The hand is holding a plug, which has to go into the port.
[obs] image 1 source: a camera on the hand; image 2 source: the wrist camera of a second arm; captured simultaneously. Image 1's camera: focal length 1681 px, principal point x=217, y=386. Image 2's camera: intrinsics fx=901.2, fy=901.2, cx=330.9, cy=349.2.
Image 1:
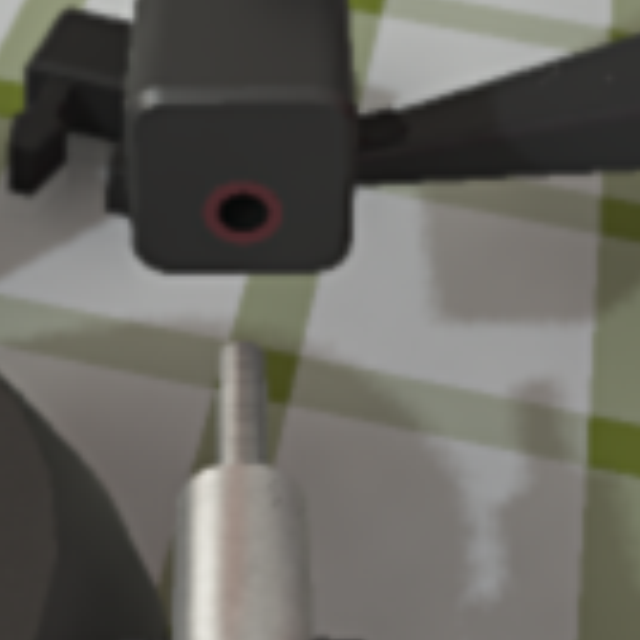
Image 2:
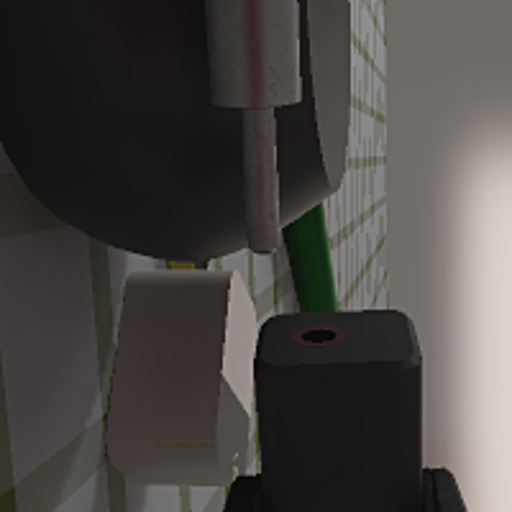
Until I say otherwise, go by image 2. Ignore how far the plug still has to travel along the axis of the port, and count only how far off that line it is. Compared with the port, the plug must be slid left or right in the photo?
Right
